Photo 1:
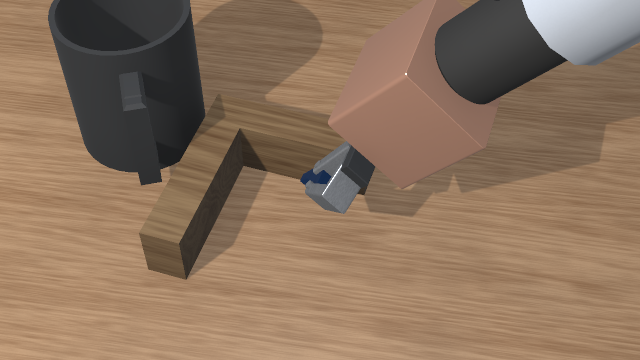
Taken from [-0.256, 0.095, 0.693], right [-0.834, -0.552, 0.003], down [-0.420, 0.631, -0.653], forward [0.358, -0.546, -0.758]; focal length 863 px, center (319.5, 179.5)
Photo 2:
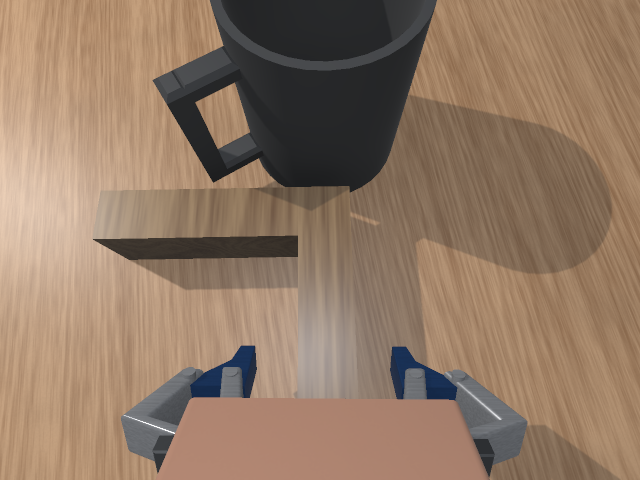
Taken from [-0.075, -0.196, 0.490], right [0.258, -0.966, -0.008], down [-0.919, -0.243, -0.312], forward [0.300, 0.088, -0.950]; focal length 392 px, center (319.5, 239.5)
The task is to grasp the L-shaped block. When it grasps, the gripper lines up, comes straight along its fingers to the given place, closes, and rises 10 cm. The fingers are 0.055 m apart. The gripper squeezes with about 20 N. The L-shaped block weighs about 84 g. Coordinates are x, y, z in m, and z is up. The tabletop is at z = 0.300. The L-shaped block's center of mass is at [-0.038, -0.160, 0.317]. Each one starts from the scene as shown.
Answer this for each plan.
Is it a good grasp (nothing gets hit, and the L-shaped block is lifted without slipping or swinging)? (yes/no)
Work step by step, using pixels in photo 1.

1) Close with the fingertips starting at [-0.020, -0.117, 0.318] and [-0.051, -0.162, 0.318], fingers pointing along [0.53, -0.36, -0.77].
Open fingertips: [175, 200] and [267, 173]
Their height above the table: 0.018 m
Way in: a finger hits the L-shaped block at [172, 213].
Answer: no

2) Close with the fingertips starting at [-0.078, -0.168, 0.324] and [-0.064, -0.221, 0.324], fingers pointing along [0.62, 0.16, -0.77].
Open fingertips: [311, 180] and [341, 115]
Their height above the table: 0.024 m
Way in: clear.
The fingers overlap it by 0.018 m from their tips.
Width at the pads: 0.022 m
Once gripped, the pads press on it head-on.
Weight: about 84 g
Center of mass: [247, 168]
The pads can hold that.
Answer: yes
